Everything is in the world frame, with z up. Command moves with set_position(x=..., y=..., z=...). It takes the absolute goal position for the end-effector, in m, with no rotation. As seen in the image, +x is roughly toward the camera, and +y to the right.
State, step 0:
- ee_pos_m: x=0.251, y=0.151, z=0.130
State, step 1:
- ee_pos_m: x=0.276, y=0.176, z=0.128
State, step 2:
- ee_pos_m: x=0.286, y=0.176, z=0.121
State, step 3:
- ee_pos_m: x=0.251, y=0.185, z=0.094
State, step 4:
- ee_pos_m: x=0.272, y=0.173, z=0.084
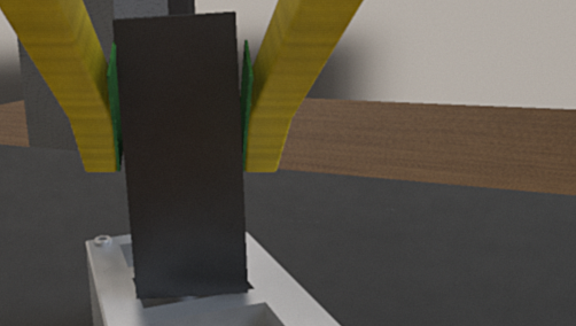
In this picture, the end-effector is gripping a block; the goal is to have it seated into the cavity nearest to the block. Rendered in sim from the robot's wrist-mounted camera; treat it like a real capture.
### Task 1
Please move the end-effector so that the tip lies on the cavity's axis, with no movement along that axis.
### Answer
set_position(x=0.272, y=0.173, z=0.084)
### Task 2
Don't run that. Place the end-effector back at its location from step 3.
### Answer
set_position(x=0.251, y=0.185, z=0.094)
